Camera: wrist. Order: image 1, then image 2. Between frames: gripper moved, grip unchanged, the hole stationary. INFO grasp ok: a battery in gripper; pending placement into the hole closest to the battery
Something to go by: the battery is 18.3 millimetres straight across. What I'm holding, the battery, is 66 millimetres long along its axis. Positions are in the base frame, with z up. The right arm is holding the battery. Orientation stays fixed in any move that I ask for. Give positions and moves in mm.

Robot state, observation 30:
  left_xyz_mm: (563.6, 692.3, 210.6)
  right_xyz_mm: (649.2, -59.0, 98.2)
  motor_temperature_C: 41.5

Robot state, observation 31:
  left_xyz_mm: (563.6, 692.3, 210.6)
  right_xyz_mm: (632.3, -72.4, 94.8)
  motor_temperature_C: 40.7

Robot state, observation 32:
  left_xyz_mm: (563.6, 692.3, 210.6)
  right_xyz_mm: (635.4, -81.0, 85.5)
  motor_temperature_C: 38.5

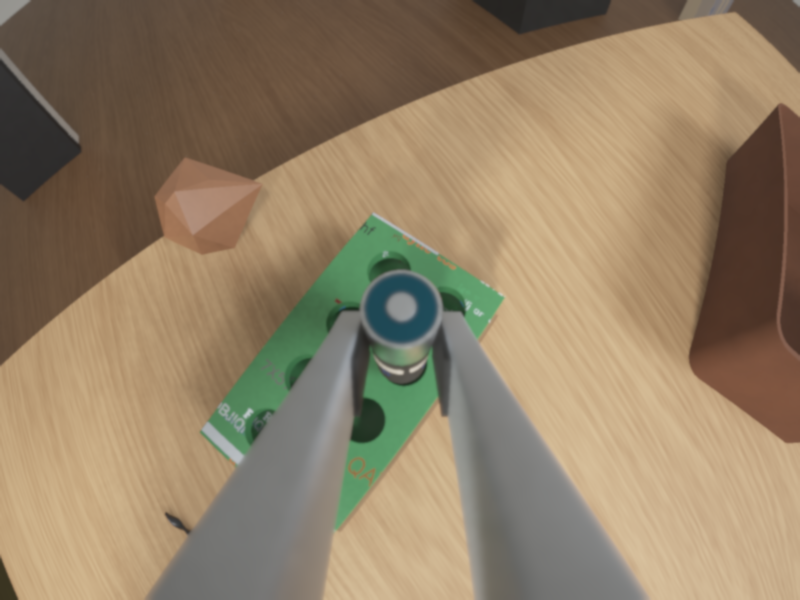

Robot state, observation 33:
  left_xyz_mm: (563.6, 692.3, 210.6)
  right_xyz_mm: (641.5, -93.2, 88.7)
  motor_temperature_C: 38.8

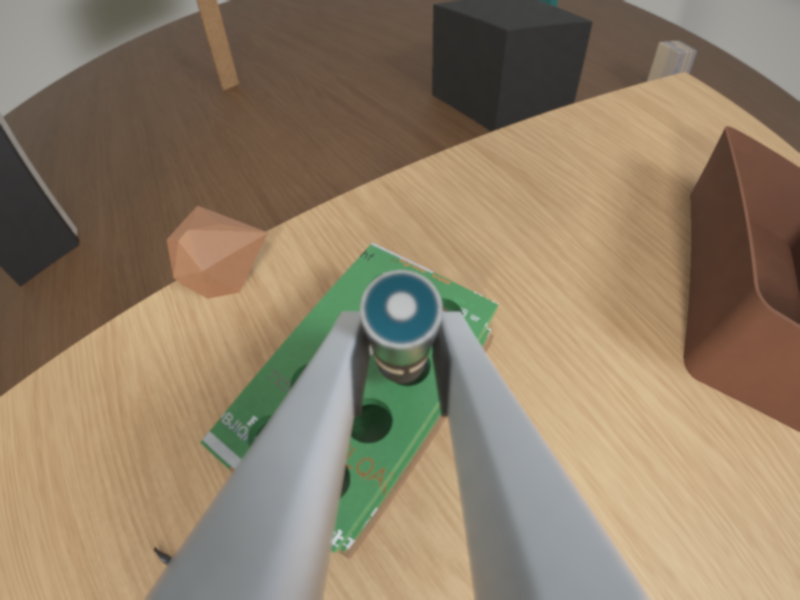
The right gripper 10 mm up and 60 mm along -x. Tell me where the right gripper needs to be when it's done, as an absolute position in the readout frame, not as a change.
(581.5, -93.2, 98.7)
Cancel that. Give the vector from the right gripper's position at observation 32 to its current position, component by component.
(6.1, -12.2, 3.2)
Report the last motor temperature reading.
38.8 C
